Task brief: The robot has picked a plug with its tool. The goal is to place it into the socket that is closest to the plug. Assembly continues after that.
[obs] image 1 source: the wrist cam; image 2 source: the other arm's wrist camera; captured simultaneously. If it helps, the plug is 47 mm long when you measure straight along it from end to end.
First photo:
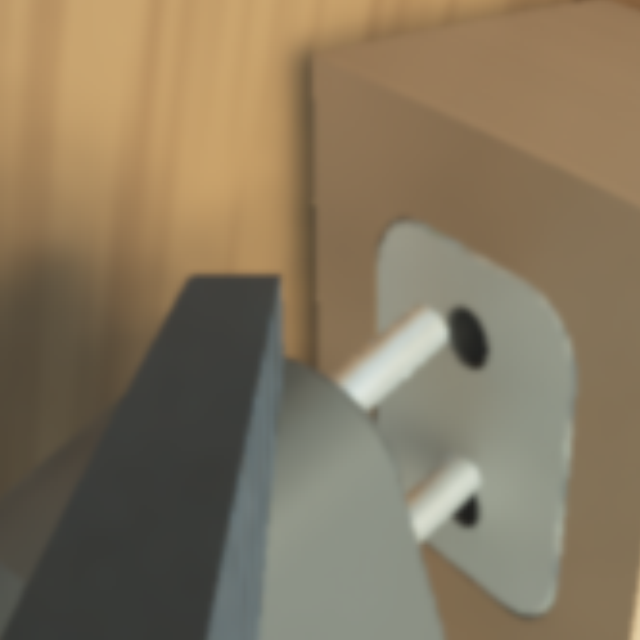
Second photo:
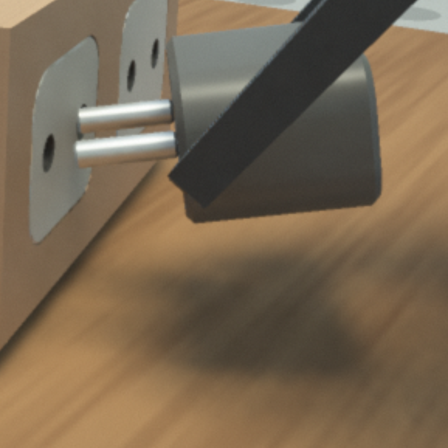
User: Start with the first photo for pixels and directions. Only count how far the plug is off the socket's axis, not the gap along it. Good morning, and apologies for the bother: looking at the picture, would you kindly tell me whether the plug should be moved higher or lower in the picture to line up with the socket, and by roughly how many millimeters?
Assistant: Lower, by 2.6 mm
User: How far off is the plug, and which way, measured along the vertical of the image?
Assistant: 2.6 mm toward the top
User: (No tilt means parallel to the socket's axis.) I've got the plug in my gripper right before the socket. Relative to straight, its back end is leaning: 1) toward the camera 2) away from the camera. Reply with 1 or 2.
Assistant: 2
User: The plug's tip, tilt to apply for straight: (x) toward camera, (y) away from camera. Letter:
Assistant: y
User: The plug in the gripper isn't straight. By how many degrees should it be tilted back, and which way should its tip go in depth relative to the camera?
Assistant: 2°, tip away from the camera
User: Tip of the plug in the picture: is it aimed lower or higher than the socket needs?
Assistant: higher
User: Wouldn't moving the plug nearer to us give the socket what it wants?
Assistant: No
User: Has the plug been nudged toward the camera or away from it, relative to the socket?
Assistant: Toward it
